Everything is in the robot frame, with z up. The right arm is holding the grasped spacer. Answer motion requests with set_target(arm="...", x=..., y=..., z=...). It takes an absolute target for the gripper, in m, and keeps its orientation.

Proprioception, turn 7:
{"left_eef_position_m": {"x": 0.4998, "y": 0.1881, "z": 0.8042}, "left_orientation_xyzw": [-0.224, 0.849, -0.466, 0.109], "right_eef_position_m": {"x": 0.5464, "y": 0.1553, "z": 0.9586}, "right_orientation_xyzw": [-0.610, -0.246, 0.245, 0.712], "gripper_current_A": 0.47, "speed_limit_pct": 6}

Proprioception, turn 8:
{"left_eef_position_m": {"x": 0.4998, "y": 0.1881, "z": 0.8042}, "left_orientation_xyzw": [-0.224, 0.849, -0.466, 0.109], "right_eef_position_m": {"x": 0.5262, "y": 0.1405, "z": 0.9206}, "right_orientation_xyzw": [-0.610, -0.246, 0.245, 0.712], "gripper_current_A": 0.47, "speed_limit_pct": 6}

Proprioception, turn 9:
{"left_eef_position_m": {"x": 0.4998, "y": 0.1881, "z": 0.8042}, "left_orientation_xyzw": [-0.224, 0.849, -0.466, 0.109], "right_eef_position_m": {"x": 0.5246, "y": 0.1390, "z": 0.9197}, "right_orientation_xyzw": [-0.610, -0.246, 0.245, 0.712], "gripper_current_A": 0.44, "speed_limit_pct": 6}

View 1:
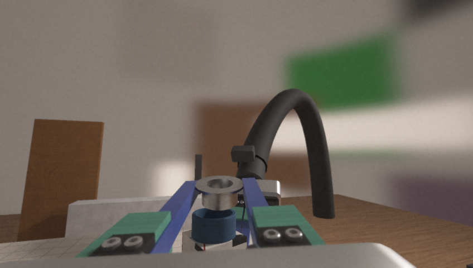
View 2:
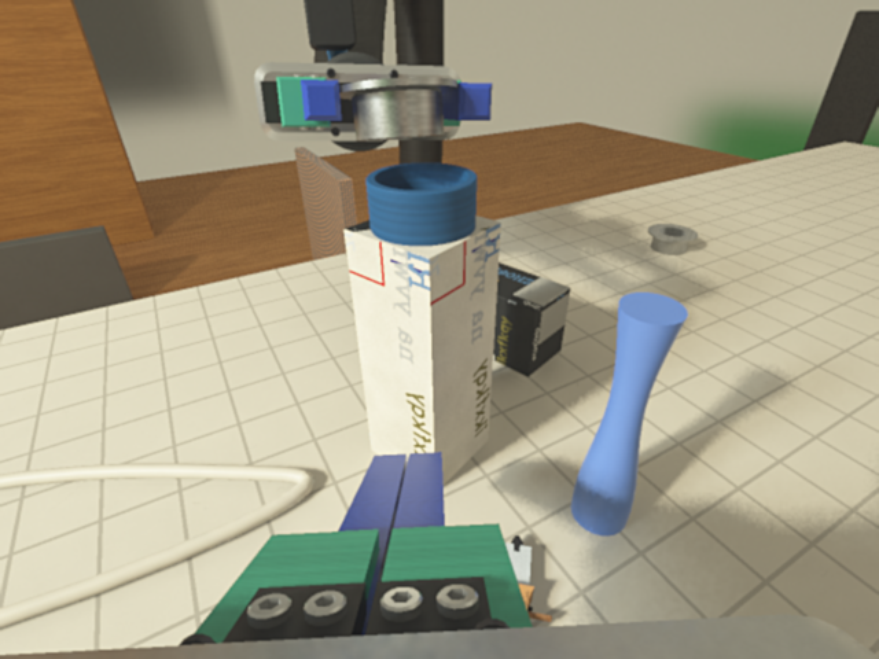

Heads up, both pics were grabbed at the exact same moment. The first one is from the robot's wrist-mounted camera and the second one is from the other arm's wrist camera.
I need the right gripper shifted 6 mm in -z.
set_target(arm="right", x=0.5246, y=0.1390, z=0.9137)
